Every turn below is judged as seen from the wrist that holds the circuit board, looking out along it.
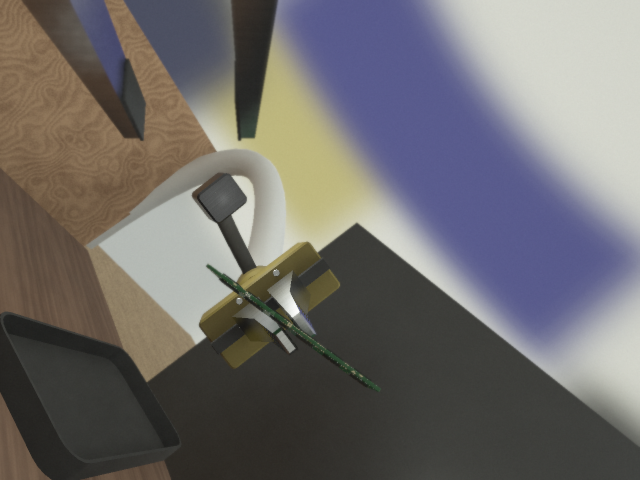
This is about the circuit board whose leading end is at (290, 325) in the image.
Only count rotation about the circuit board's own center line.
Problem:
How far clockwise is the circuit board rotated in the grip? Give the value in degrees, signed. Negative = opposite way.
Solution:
17
